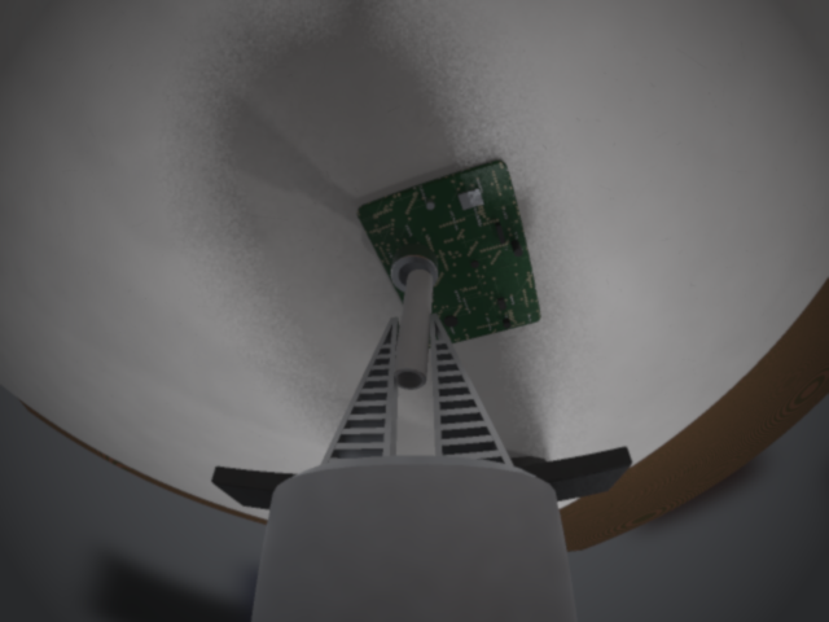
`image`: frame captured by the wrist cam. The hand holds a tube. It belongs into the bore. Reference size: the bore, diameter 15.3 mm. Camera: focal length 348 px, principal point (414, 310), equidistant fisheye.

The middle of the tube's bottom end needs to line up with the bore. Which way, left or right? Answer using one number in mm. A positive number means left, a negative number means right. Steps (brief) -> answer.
Tip at (420, 280), bore at (414, 275)
Gap along the axis ≈ 6.6 mm
Pushed straight in, it lands at (420, 271)
Its miss has a component of 6.0 px right
Scale that way ≈ 2.13 px/mm
Offset = 6.0 / 2.13 = 2.8 mm
So: 2.8
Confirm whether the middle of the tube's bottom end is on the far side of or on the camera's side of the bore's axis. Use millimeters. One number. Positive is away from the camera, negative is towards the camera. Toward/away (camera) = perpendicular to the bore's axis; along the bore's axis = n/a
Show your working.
Tip at (420, 280), bore at (414, 275)
Gap along the axis ≈ 6.6 mm
Pushed straight in, it lands at (420, 271)
Its miss has a component of 4.2 px towards the camera
Scale that way ≈ 1.75 px/mm
Offset = 4.2 / 1.75 = 2.4 mm
So: -2.4
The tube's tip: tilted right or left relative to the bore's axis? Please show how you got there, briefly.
Tip at (420, 280)
50 mm back along its center line: (410, 364)
If it were straight, that would be at (416, 364)
The difference has a component of 5.5 px left
At about 2.89 px/mm, that's 5.5 / 2.89 = 1.9 mm
Its back end leans asin(1.9 / 50) = 2° that way, so its tip points right
So: right
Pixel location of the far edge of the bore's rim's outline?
(413, 288)
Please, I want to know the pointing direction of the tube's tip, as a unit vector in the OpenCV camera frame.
[0.08, -0.65, 0.76]
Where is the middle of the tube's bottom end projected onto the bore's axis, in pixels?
(413, 284)
